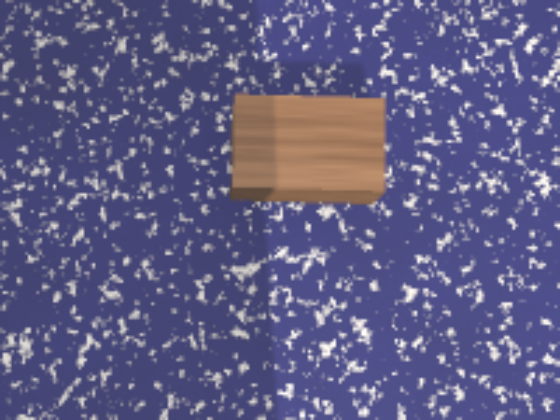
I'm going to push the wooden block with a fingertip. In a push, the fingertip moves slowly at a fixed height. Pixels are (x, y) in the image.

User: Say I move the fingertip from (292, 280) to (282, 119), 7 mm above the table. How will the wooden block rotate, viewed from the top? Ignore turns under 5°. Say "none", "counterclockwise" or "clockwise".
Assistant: clockwise
